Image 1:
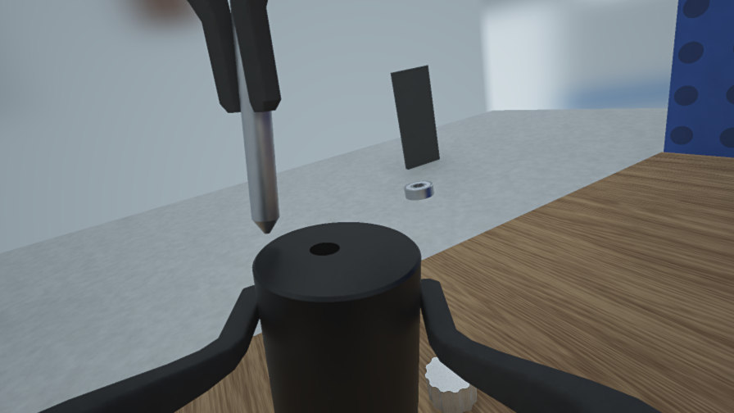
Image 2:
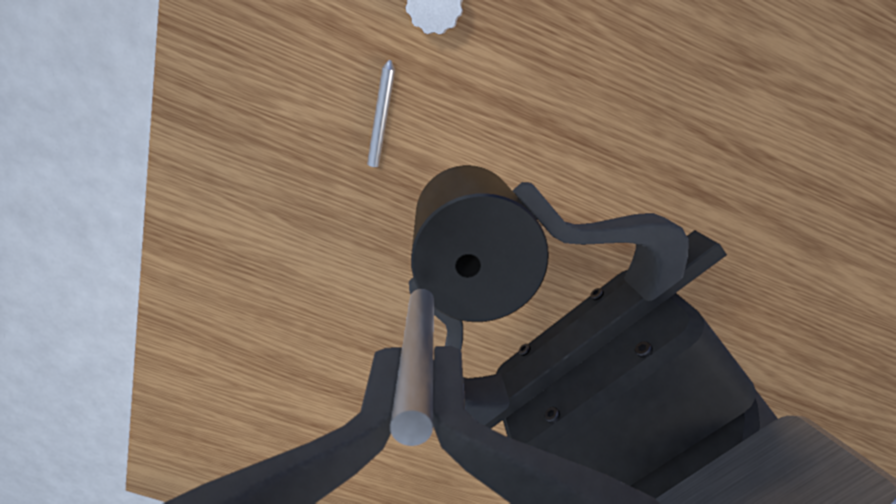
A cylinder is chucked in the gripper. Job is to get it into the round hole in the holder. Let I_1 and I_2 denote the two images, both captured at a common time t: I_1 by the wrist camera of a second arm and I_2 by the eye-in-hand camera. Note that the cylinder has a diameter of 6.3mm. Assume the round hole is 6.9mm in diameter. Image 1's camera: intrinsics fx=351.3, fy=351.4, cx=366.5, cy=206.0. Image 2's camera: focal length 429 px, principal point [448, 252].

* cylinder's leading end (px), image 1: [267, 232]
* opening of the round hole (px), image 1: [324, 248]
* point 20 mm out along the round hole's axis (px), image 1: [317, 162]
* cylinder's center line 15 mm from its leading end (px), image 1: [261, 169]
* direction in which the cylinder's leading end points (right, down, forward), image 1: [0.01, 0.96, 0.27]
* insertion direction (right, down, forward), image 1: [0.03, 0.94, 0.33]
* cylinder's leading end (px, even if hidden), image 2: [422, 294]
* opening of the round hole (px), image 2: [467, 265]
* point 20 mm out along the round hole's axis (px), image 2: [475, 299]
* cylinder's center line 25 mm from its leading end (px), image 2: [418, 340]
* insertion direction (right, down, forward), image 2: [-0.04, -0.35, 0.94]
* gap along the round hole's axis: 3.0 mm
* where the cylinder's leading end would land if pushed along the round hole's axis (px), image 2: [422, 289]
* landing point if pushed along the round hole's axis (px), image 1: [268, 244]

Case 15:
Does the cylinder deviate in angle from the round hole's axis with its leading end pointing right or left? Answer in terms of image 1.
left

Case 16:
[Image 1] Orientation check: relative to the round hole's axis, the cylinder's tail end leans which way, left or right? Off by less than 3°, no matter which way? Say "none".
none

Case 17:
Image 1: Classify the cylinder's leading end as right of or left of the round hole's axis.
left

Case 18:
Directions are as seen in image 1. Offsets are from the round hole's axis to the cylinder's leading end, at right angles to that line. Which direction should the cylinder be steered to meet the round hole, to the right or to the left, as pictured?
It should be steered to the right.

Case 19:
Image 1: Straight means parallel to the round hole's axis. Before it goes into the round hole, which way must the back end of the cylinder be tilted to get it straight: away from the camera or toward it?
The back end must be tilted 3° toward the camera.

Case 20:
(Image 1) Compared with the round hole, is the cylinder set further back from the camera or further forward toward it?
Further back

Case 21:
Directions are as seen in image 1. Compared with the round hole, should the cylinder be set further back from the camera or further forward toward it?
Further forward

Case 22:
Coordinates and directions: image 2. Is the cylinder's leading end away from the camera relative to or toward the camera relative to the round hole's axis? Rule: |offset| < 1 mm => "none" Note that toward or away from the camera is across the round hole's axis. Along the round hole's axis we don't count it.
away

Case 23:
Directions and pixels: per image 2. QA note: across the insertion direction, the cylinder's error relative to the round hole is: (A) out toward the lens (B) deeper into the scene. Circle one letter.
B
